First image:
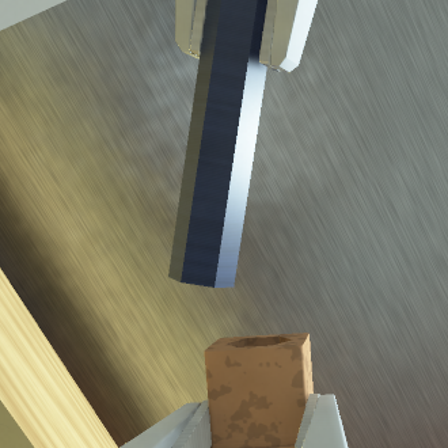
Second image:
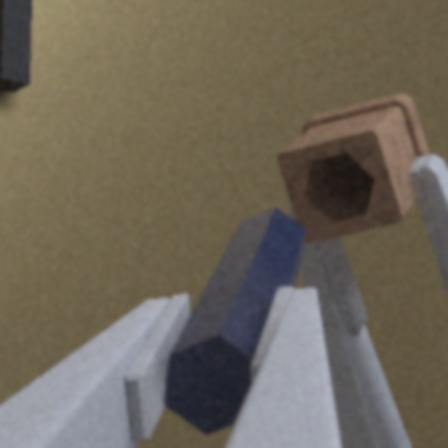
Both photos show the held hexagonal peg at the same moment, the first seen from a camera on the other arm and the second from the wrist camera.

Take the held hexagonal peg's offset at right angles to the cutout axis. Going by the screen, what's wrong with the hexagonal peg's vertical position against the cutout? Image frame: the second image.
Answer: It's low
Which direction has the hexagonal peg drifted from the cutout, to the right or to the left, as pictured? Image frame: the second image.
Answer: It has drifted to the left.
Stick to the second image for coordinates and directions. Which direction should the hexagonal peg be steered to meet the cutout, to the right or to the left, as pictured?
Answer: It should be steered to the right.
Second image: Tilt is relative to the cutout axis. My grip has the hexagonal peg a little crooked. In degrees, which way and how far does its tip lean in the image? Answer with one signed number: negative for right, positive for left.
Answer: 12°
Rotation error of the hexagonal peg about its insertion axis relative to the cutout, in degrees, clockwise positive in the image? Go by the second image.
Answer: -5
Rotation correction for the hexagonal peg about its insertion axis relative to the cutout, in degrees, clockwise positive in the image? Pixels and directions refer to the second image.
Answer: +5
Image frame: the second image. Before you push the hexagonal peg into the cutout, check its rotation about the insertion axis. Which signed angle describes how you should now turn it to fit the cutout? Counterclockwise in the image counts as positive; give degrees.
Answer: -5°
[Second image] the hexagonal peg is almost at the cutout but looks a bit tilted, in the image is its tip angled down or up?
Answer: its tip is angled down.
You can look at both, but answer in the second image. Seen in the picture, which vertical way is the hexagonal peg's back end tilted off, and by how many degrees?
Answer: Up, 3°
